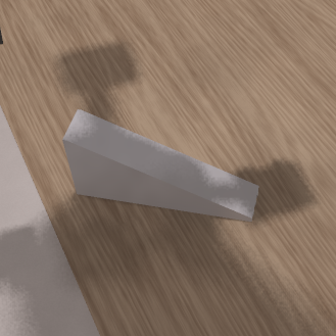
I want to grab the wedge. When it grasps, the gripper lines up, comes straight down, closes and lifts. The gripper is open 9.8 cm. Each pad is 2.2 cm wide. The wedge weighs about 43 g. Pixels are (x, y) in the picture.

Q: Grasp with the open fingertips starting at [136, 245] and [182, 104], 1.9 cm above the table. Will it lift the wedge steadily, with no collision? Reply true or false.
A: true
